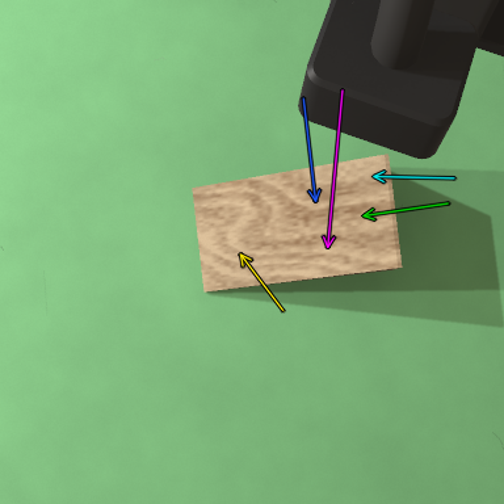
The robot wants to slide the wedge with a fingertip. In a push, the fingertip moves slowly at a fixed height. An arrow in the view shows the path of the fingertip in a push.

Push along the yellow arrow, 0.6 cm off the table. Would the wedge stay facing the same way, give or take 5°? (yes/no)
no
